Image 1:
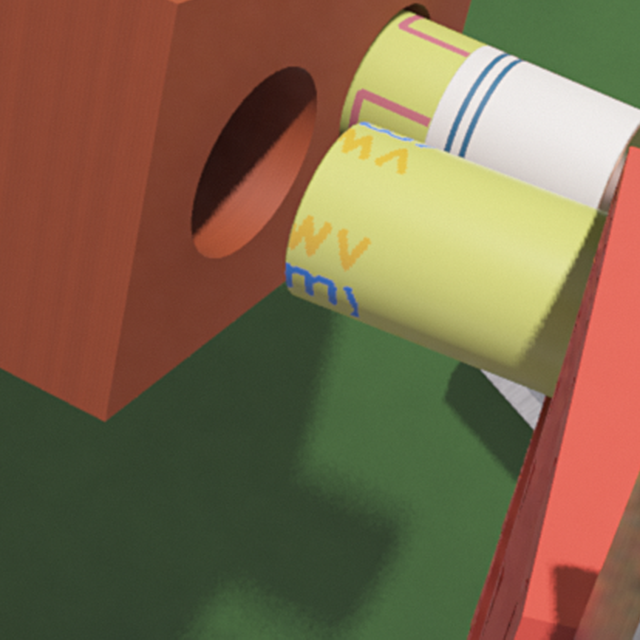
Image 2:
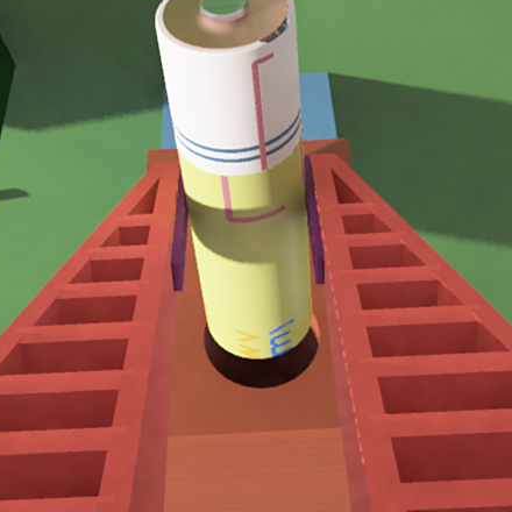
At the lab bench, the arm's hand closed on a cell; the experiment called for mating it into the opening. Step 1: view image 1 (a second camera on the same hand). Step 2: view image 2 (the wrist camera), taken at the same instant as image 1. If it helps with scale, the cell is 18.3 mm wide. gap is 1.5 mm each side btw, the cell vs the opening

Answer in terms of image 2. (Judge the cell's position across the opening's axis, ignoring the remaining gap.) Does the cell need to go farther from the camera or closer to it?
Farther from the camera, by 2 mm.
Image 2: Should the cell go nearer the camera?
No
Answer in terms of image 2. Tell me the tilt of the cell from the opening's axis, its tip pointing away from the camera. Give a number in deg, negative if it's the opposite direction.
-4
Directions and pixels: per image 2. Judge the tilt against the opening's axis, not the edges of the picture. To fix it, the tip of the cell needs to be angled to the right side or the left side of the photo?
It needs to be angled to the left side.
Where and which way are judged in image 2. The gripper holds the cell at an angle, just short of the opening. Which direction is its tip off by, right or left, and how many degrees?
Right, 2 degrees
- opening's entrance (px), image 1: (258, 162)
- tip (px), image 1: (330, 207)
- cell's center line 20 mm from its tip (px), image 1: (515, 278)
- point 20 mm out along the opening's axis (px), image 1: (430, 241)
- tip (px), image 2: (259, 314)
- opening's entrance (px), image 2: (261, 335)
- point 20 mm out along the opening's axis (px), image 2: (256, 270)
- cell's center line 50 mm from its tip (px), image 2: (234, 97)
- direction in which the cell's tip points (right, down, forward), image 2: [0.09, 0.76, 0.64]
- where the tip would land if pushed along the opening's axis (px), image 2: (262, 344)
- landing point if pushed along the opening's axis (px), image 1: (247, 169)
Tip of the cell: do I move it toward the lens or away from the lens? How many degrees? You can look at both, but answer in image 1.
Away from the lens, 2°
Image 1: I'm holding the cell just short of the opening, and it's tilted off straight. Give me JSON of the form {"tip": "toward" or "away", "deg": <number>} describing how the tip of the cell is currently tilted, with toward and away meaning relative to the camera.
{"tip": "toward", "deg": 2}
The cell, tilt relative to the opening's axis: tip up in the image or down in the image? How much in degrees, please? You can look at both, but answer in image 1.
down, 3 degrees
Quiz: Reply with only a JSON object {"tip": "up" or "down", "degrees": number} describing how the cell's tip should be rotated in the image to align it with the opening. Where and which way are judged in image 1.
{"tip": "up", "degrees": 3}
